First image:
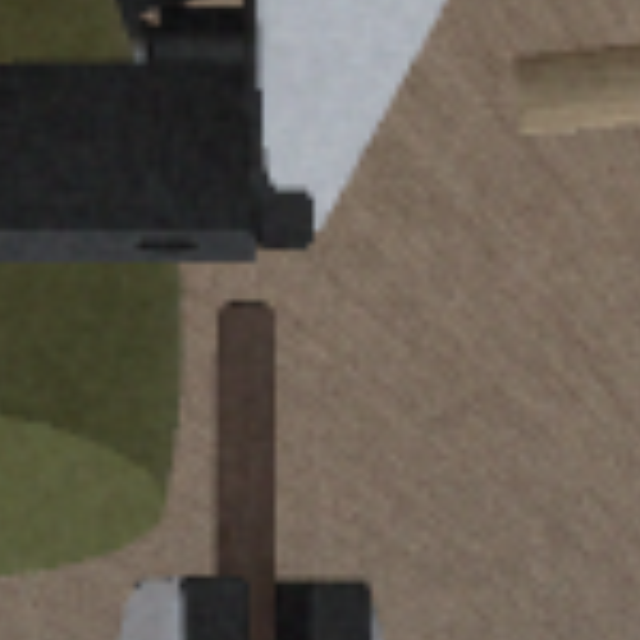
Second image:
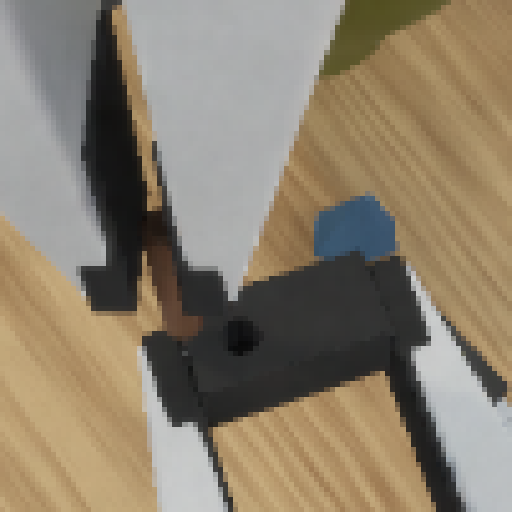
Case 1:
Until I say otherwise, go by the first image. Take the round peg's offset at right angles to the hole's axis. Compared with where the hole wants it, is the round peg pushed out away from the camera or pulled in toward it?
Pushed out
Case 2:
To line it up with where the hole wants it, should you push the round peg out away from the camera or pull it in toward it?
Pull in
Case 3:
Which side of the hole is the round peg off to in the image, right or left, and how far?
Right, 7.5 mm
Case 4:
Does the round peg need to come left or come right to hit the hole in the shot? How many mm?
Left, 7.5 mm
